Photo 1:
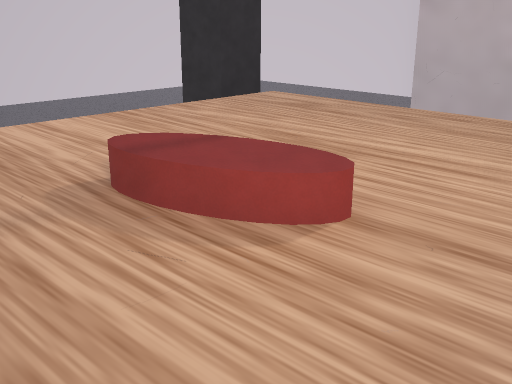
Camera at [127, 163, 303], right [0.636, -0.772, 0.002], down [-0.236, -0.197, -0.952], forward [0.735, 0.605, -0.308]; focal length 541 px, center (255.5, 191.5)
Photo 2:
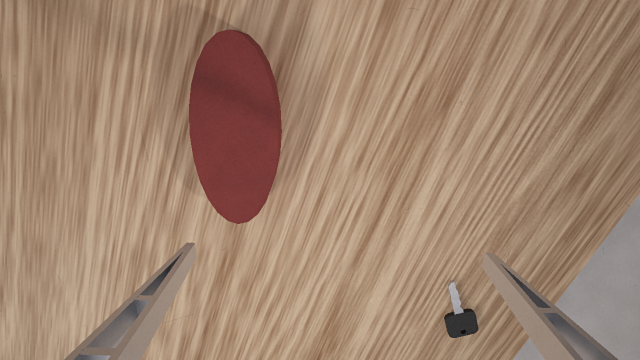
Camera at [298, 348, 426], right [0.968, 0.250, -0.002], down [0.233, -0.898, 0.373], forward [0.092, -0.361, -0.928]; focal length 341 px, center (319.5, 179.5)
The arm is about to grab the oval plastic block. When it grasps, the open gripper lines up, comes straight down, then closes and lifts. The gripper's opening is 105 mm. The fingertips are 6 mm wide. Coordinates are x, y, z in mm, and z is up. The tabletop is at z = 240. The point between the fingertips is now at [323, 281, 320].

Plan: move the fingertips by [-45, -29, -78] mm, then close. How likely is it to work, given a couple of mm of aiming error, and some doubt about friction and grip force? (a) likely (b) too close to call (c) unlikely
b

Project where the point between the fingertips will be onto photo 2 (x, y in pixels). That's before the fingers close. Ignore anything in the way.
[247, 203]
